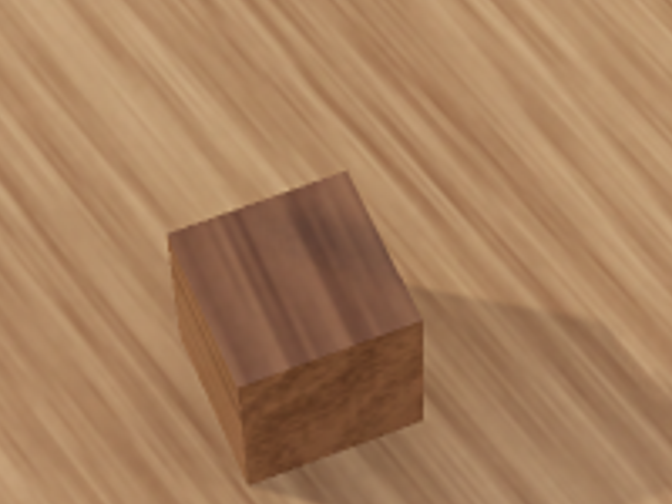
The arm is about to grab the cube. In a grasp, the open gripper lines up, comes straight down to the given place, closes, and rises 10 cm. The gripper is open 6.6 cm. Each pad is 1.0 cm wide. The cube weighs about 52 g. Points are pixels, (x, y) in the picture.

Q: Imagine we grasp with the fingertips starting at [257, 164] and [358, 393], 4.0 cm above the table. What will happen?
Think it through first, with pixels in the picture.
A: Way in: clear.
The fingers overlap it by 0.4 cm from their tips.
Width at the pads: 4.4 cm
Once gripped, the pads press on it head-on.
Weight: about 52 g
Center of mass: [297, 328], 0.4 cm horizontally from the middle of where it's gripped
The pads can hold that.
Answer: It's held firmly, and lifts cleanly.
